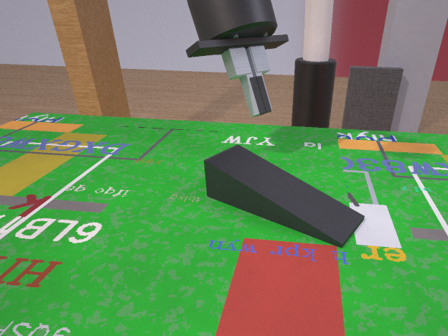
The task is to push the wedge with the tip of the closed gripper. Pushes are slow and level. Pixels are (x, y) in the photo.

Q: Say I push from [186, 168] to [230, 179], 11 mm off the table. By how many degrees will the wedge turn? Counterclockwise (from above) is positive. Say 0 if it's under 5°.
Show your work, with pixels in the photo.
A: In the photo, it goes mostly right.
The center of mass is at [264, 189].
The push's line passes through the center of mass.
Pushing right, through the center of mass, slides it with almost no turn.
Answer: 0
